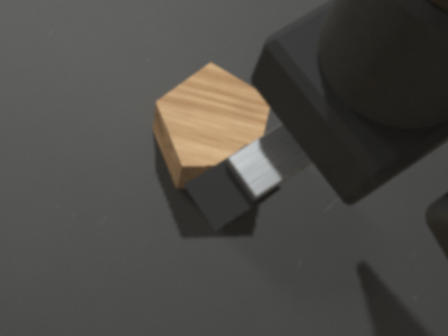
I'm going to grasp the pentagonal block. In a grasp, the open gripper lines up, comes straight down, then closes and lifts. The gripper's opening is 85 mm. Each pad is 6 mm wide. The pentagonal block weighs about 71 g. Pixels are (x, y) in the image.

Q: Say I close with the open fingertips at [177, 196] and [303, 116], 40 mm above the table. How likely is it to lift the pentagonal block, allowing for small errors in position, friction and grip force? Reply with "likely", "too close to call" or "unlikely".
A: unlikely
